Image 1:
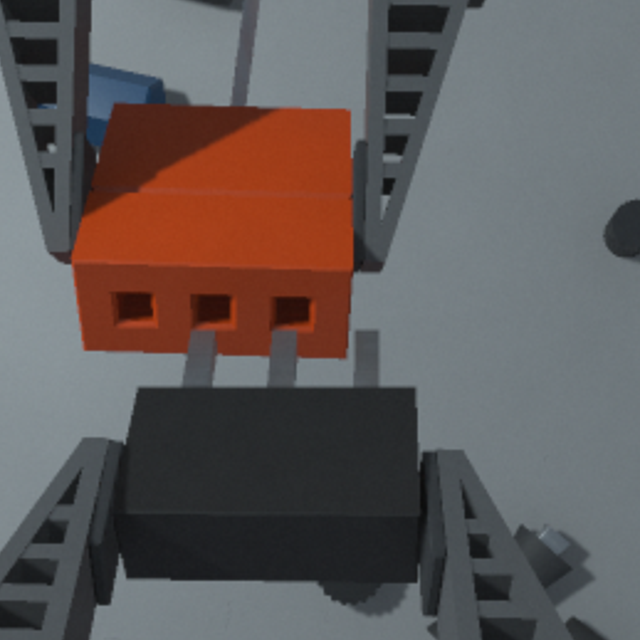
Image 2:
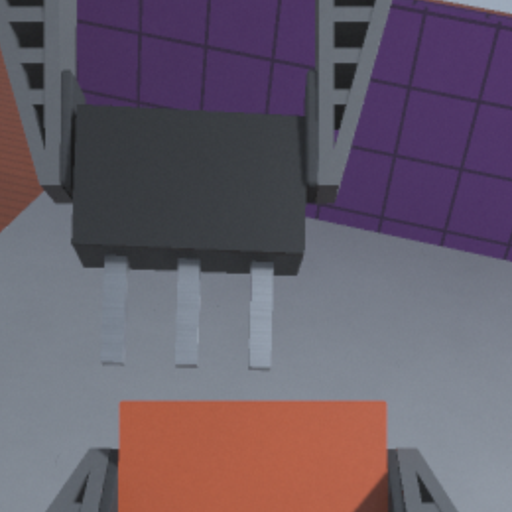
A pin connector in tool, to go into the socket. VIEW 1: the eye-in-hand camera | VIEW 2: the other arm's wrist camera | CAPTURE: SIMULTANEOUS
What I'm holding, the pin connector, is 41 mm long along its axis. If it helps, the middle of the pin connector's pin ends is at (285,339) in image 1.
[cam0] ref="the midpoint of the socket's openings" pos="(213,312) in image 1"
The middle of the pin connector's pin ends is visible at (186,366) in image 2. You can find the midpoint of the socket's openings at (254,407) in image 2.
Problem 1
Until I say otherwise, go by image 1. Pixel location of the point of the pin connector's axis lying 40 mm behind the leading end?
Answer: (267,545)

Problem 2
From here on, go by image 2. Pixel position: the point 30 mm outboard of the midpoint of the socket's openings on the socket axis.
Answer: (254,229)

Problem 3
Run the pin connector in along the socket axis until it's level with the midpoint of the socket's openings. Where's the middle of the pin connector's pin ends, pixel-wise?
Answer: (186,406)

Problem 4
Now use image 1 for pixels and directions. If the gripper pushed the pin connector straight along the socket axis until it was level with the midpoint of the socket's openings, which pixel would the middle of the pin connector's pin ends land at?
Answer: (286,311)

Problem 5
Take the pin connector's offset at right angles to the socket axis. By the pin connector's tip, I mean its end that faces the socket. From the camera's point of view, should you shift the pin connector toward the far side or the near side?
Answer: The far side

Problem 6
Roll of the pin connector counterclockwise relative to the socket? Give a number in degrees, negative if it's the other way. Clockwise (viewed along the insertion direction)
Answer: 4

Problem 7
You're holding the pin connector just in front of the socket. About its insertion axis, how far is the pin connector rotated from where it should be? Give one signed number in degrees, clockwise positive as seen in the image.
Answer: -4°

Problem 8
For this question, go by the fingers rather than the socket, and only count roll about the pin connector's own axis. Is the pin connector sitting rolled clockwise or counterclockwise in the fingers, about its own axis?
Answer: Counterclockwise

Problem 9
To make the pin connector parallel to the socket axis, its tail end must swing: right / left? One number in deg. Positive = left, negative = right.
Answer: -1
